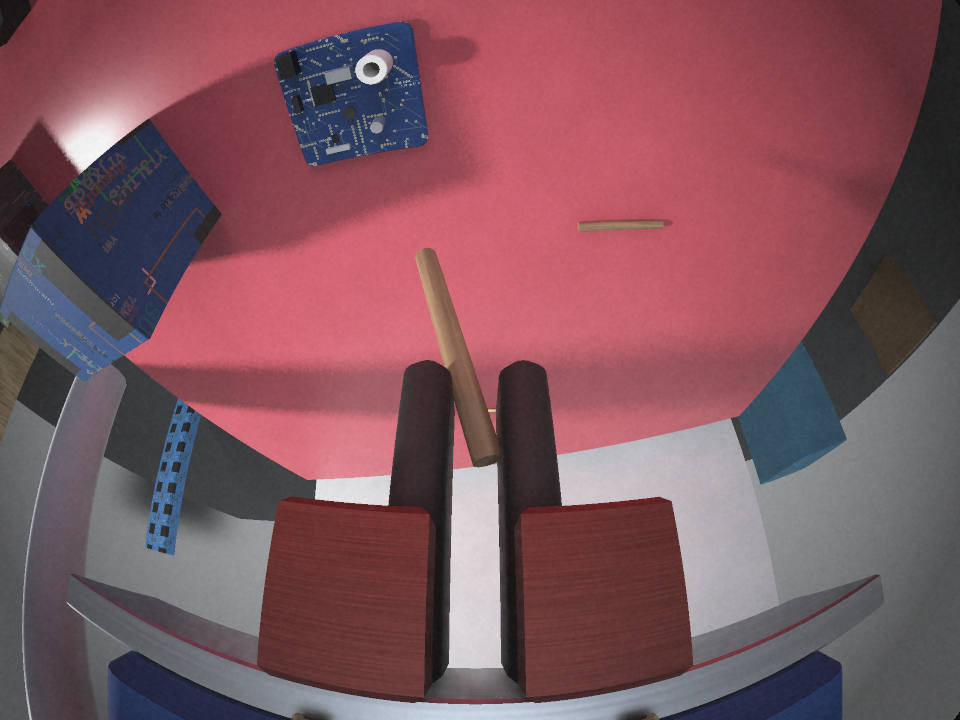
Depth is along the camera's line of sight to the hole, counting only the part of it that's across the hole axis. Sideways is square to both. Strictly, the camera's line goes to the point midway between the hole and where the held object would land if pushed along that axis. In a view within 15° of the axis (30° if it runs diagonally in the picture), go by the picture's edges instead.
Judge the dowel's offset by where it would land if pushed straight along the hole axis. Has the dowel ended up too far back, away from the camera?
Yes
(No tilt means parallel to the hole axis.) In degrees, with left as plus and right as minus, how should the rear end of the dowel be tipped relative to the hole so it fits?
+11°
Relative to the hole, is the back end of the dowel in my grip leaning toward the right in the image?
Yes
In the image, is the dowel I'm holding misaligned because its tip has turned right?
No
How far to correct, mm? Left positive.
30.4 mm
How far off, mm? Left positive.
-30.4 mm
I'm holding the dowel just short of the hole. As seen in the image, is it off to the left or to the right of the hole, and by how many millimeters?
To the right, 30.4 mm
